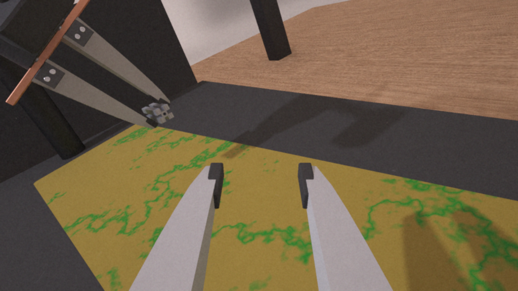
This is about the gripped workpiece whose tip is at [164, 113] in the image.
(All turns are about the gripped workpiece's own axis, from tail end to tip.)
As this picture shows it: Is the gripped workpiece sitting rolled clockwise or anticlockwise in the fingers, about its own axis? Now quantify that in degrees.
Clockwise, 30°
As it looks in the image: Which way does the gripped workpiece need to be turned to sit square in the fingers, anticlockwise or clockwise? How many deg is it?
Anticlockwise, 30°
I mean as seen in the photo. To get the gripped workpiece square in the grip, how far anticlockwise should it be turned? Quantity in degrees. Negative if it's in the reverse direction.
30
